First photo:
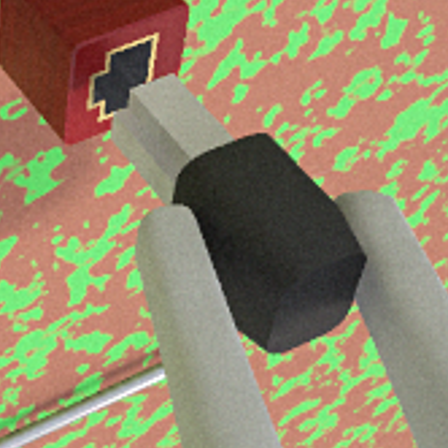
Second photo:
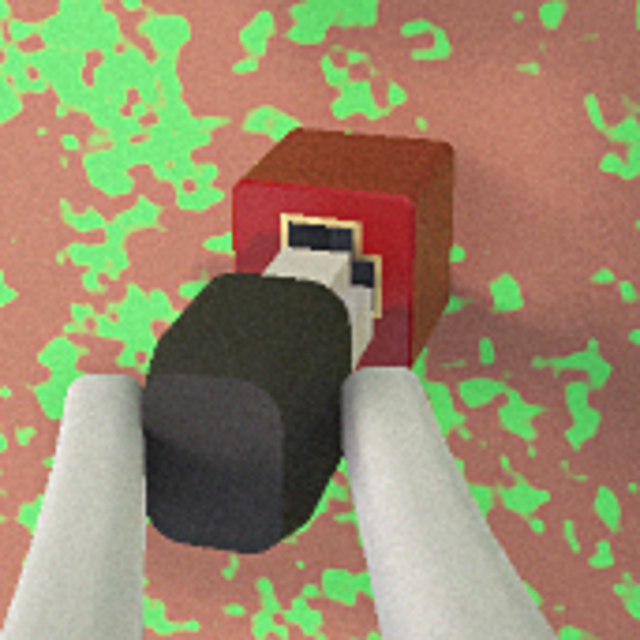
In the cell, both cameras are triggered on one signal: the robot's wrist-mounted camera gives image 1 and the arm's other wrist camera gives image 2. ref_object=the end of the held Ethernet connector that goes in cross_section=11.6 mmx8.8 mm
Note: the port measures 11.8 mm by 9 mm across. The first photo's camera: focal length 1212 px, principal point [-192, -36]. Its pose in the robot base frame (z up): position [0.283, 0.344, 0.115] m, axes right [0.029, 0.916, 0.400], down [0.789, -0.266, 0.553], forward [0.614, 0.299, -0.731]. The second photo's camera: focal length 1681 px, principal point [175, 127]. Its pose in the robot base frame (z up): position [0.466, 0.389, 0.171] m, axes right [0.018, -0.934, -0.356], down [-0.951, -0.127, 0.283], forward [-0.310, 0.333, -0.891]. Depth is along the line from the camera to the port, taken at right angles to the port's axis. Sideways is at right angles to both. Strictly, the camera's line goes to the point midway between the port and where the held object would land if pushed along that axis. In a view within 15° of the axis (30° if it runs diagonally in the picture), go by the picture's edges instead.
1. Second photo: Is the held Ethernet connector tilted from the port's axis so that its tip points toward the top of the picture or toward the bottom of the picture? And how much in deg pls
0°
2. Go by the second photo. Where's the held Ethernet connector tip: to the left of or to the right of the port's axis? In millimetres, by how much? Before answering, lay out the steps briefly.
Tip at [317, 305], port at [320, 279]
Gap along the axis ≈ 6.3 mm
Pushed straight in, it lands at [335, 281]
Its miss has a component of 14.7 px to the right
Scale that way ≈ 9.69 px/mm
Offset = 14.7 / 9.69 = 1.5 mm
Answer: Right, 1.5 mm
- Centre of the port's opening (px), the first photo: [127, 77]
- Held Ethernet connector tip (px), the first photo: [146, 110]
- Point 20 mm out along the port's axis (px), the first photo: [221, 176]
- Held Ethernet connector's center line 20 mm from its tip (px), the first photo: [240, 219]
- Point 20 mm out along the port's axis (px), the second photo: [258, 360]
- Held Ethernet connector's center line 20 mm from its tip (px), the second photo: [259, 392]
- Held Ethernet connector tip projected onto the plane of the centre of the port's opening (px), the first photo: [118, 81]
